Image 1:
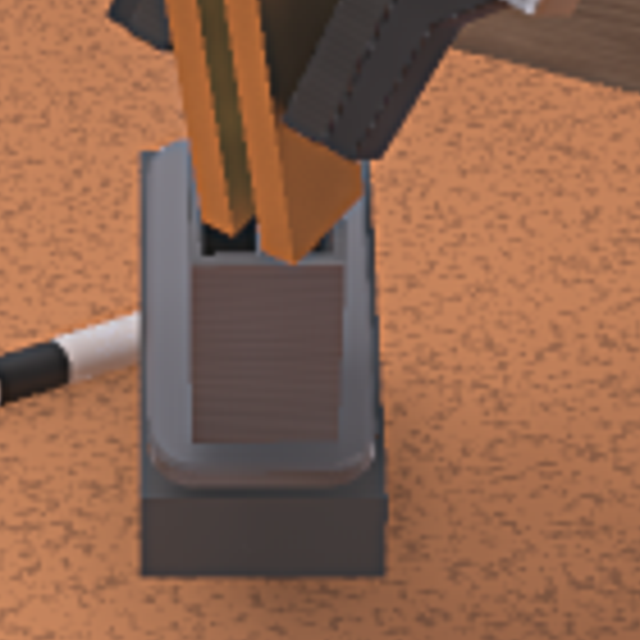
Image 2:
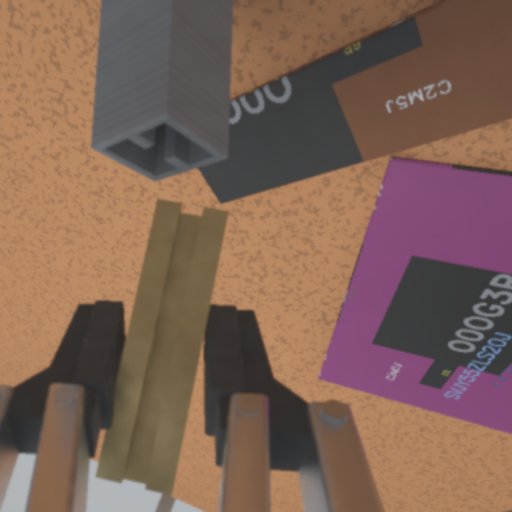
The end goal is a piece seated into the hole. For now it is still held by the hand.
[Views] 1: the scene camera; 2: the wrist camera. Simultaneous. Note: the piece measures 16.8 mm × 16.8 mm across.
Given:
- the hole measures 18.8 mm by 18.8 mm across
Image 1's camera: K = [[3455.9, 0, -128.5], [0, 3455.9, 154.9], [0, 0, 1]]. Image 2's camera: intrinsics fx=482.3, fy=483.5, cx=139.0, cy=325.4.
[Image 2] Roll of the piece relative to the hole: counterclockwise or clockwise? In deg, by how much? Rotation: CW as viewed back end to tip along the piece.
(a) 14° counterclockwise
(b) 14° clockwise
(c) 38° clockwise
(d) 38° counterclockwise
c
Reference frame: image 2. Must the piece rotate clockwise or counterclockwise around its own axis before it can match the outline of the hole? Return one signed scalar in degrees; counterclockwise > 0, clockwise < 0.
38
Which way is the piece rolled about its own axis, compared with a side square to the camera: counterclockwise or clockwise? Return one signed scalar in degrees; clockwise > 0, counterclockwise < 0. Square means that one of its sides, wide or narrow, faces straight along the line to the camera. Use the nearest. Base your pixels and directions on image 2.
-3
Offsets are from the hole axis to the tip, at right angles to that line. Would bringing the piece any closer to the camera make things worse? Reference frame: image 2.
No
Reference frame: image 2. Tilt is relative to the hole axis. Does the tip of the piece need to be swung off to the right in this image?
No.
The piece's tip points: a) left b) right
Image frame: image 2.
b
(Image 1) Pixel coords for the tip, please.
(282, 207)
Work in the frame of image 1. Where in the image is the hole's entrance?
(265, 201)
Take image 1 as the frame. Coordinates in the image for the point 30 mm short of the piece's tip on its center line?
(261, 60)
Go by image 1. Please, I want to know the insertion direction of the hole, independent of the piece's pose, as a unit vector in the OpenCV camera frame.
[0.08, 0.61, 0.79]
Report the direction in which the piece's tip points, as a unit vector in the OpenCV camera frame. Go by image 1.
[0.18, 0.70, 0.70]
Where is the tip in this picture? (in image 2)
(191, 218)
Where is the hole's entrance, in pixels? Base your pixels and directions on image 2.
(159, 154)
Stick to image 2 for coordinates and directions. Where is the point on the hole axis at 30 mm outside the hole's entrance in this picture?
(153, 278)
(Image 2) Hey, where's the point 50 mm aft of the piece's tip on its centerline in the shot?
(149, 419)
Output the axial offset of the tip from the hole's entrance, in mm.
13.0 mm
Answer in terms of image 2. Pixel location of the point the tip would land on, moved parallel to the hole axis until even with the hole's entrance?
(193, 168)
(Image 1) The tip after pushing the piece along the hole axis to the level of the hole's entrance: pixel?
(281, 259)
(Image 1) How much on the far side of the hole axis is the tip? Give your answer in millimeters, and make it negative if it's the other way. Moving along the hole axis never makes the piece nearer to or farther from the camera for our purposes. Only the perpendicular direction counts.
-10.7
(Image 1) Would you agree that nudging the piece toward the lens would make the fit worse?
Yes
